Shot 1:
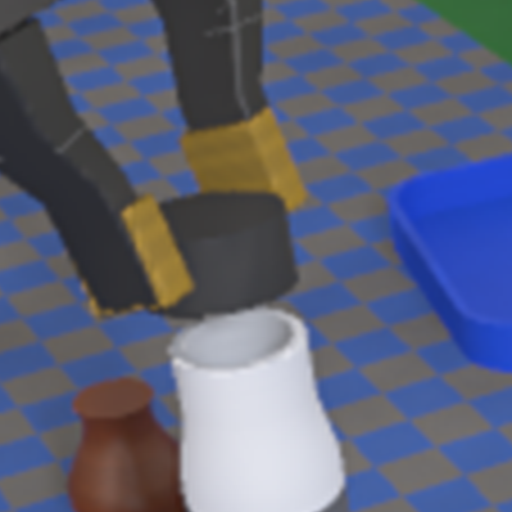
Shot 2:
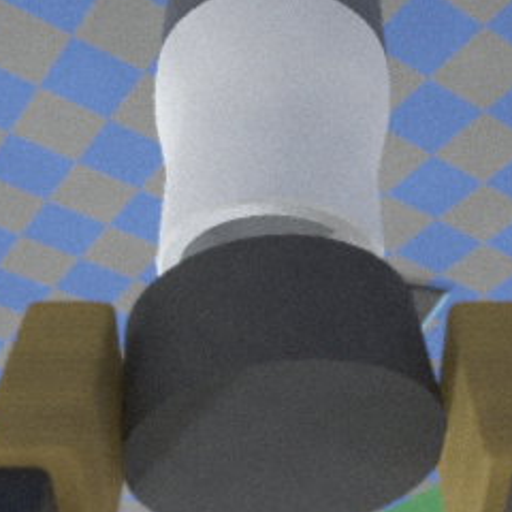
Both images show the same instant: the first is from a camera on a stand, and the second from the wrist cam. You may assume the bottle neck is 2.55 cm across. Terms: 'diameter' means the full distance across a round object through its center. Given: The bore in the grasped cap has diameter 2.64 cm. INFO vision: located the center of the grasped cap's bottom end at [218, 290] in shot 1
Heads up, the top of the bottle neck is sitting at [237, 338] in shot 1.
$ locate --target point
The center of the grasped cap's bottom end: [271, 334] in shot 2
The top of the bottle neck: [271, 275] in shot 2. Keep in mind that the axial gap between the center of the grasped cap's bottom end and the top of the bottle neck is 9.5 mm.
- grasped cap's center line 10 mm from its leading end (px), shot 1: [208, 238]
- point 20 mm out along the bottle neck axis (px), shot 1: [219, 240]
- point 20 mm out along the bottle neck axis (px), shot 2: [269, 440]
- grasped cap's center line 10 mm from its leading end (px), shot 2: [282, 417]
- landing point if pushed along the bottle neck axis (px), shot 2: [272, 261]
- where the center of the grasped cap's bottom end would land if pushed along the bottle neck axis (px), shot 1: [227, 336]
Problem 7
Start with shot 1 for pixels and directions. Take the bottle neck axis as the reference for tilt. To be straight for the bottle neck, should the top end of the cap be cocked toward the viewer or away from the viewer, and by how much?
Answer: Toward the viewer, 8°
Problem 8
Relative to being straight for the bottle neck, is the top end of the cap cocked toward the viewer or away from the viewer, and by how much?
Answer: Away from the viewer, 8°
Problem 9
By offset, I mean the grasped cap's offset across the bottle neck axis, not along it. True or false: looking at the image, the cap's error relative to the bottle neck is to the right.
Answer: False
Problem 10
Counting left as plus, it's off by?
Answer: 1.9 mm
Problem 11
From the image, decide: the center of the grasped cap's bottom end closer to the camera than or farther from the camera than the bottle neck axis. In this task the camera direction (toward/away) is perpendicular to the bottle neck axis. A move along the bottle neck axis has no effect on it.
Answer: farther
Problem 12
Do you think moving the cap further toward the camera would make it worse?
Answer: No
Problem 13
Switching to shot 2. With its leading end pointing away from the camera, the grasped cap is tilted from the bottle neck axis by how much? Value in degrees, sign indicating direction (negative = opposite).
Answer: 5
